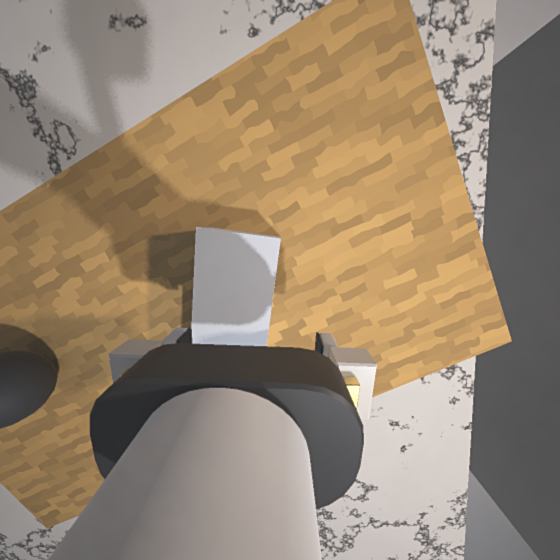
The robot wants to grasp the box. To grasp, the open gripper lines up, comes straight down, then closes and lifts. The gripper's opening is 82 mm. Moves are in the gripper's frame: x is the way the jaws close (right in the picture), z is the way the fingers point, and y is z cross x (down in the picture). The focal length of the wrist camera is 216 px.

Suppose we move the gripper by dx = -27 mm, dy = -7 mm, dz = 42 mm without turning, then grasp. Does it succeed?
Yes

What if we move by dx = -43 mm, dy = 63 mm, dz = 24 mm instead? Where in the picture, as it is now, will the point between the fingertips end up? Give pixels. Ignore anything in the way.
(206, 394)

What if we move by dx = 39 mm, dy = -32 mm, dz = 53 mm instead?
(306, 281)
